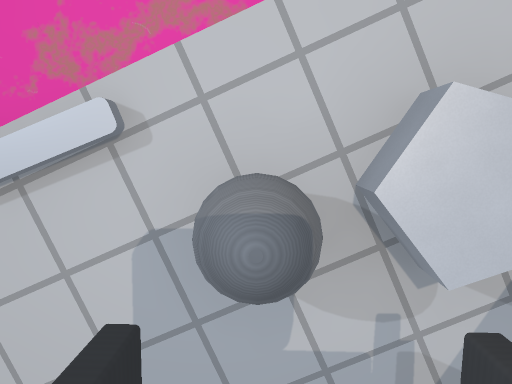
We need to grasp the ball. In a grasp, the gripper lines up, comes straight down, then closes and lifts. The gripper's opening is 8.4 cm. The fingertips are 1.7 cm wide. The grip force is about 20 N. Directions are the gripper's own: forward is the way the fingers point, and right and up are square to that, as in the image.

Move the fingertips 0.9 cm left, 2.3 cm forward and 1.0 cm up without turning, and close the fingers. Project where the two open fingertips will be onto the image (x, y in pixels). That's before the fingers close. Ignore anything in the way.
[137, 291] and [397, 297]

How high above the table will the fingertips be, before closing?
4.6 cm

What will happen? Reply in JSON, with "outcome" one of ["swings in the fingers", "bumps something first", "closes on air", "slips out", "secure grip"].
{"outcome": "slips out"}

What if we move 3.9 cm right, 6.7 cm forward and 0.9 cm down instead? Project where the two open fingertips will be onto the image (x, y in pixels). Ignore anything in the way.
[278, 296] and [468, 300]

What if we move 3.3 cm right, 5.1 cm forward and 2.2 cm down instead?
[264, 342] and [473, 347]

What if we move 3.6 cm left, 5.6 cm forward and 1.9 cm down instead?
[102, 324] and [301, 328]

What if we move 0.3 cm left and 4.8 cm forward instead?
[174, 291] and [389, 295]
